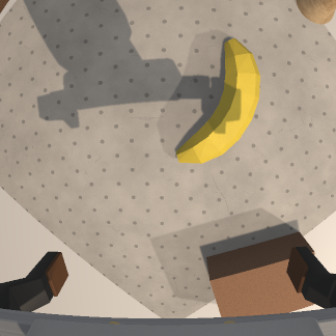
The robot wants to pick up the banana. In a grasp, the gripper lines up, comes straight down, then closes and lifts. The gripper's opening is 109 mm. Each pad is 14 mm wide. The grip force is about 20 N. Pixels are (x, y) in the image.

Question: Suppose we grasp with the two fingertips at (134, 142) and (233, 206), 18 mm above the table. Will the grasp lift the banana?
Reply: No.
